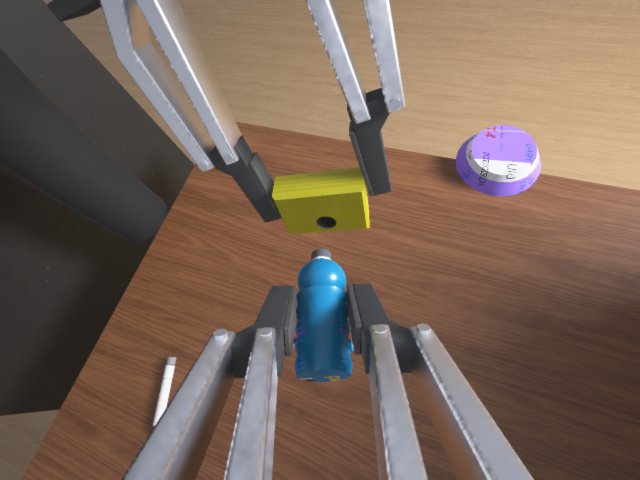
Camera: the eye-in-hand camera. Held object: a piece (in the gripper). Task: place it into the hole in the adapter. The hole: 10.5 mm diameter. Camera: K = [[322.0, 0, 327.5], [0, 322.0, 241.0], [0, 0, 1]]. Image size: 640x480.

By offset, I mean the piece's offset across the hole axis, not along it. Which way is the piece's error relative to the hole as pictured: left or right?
Left

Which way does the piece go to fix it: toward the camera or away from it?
Away from the camera, 1.5 mm.

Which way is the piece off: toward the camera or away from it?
Toward the camera, 1.5 mm.

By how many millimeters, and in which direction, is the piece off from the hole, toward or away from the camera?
1.5 mm toward the camera

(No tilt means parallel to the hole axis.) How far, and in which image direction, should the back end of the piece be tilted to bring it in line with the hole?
4° to the left
